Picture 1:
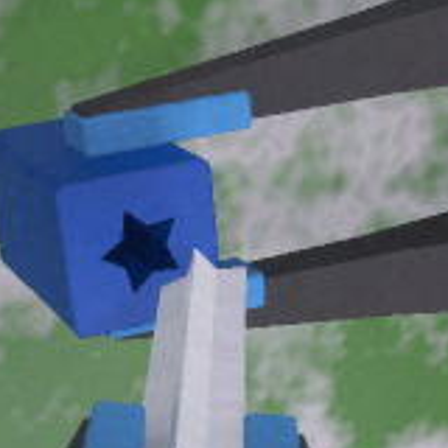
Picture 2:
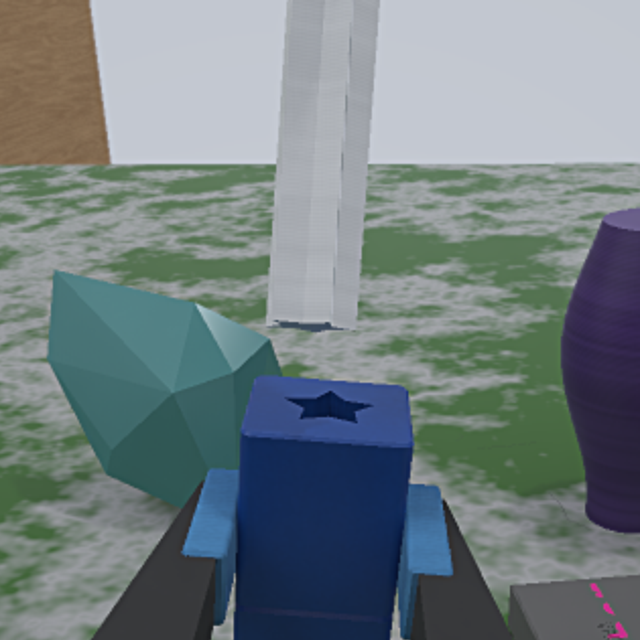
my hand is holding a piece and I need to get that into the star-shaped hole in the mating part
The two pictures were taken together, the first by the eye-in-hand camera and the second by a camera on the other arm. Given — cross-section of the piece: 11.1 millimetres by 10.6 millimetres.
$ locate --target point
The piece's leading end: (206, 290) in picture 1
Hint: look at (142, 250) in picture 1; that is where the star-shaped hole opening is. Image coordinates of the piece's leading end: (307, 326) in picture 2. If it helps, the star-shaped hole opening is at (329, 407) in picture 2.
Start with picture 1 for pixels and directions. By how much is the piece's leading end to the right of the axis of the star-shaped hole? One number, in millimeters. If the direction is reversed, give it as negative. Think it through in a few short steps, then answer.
Leading end at (206, 290), star-shaped hole at (142, 250)
Gap along the axis ≈ 11.6 mm
Pushed straight in, it lands at (174, 267)
Its miss has a component of 32.1 px right
Scale that way ≈ 7.01 px/mm
Offset = 32.1 / 7.01 = 4.6 mm
Final answer: 4.6

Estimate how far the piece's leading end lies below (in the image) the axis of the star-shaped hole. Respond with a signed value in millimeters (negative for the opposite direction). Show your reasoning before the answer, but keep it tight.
Leading end at (206, 290), star-shaped hole at (142, 250)
Gap along the axis ≈ 11.6 mm
Pushed straight in, it lands at (174, 267)
Its miss has a component of 20.7 px toward the bottom of the picture
Scale that way ≈ 7.28 px/mm
Offset = 20.7 / 7.28 = 2.8 mm
Final answer: 2.8

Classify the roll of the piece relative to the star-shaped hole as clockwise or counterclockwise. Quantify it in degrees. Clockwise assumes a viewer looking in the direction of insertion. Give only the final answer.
Clockwise, 9°

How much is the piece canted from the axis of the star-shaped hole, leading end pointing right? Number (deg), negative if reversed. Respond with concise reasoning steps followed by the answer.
Leading end at (206, 290)
30 mm back along its center line: (200, 381)
If it were straight, that would be at (306, 362)
The difference has a component of 98.5 px left
At about 8.36 px/mm, that's 98.5 / 8.36 = 11.8 mm
Its back end leans asin(11.8 / 30) = 23° that way, so its leading end points right
Final answer: 23

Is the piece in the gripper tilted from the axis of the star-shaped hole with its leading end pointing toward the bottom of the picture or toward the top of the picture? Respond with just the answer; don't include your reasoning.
Up

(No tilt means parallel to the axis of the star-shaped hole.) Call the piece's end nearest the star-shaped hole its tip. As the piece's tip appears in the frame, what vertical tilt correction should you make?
Tip tilted down

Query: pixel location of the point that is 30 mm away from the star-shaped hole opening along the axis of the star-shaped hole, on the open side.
(229, 313)

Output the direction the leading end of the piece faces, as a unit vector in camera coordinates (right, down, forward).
[0.05, -0.47, 0.88]

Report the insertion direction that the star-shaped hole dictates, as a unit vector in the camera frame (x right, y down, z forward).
[-0.35, -0.40, 0.85]

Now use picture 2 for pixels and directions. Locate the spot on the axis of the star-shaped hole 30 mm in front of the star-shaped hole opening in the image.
(348, 161)

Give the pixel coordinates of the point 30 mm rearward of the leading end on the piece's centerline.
(325, 68)

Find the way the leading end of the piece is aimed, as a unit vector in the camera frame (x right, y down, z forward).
[-0.07, 0.99, 0.09]

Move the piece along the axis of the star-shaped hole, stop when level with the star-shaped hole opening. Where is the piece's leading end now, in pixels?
(302, 417)
